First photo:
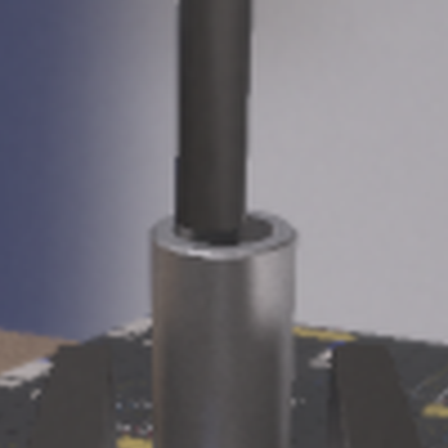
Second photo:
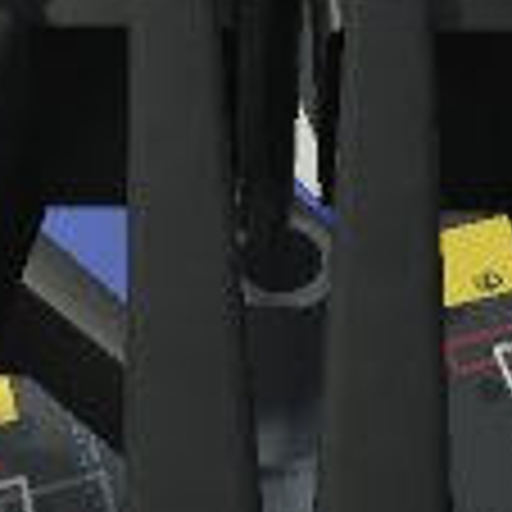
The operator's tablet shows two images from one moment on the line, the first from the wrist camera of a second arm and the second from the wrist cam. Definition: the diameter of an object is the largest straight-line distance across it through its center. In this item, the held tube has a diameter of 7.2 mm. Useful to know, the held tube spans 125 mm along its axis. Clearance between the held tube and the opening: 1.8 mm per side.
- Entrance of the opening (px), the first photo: (223, 229)
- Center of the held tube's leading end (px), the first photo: (210, 221)
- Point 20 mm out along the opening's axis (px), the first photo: (225, 36)
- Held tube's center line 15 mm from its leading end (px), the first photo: (213, 72)
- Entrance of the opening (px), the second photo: (280, 258)
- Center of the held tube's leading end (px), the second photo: (264, 219)
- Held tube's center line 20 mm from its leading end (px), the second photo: (268, 107)
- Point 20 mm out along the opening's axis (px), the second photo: (283, 142)
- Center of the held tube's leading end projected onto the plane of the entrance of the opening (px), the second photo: (264, 232)
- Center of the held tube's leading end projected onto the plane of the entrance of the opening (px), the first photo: (209, 243)
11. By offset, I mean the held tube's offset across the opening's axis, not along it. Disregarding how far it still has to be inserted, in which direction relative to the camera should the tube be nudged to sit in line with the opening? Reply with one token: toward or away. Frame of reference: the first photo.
away
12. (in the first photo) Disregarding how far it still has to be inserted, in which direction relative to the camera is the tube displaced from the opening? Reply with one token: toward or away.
toward
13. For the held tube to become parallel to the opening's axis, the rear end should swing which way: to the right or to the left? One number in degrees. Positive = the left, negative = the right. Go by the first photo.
1
